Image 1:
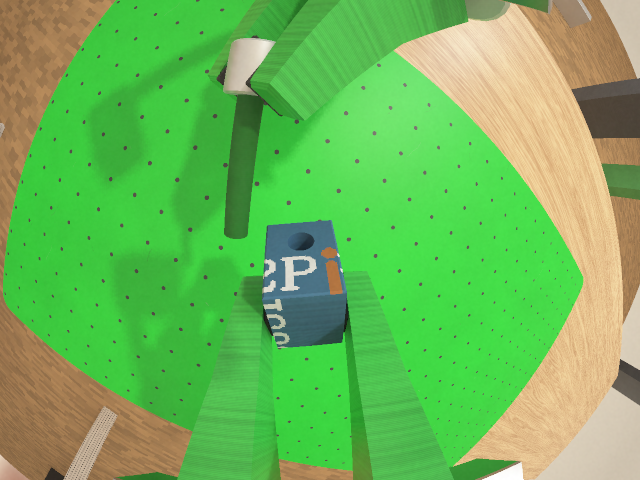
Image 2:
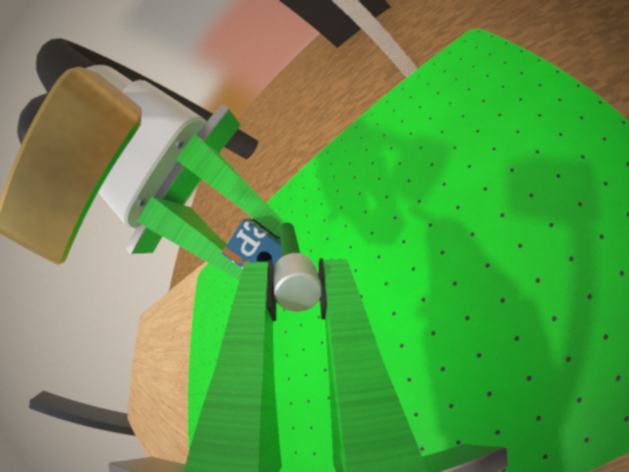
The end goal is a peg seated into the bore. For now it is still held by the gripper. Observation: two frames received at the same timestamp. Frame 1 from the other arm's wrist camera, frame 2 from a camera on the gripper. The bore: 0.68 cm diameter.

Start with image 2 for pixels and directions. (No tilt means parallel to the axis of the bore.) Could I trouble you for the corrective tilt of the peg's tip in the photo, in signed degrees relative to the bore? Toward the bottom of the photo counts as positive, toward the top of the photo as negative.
+19.6°
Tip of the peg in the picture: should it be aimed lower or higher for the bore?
lower
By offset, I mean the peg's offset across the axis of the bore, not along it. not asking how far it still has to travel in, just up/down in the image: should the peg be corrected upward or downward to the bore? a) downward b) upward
a
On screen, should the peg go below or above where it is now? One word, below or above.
below
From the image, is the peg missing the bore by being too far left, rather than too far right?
No
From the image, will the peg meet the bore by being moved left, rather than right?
Yes
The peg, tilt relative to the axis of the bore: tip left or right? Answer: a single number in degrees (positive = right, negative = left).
-4.4
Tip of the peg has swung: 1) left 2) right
1
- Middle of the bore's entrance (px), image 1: x=300, y=241
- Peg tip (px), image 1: x=235, y=233
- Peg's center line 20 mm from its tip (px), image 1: x=243, y=152
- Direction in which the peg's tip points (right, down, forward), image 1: [-0.19, 0.89, 0.42]
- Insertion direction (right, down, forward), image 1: [0.02, 0.74, 0.67]
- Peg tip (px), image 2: x=287, y=229
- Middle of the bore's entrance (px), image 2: x=264, y=259
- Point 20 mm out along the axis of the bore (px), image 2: x=258, y=267
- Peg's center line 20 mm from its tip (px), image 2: x=291, y=251
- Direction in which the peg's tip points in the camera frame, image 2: [-0.16, -0.40, 0.90]
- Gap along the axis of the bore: 3.5 mm
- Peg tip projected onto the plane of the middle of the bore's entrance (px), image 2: x=287, y=228
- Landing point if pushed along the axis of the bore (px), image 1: x=238, y=244
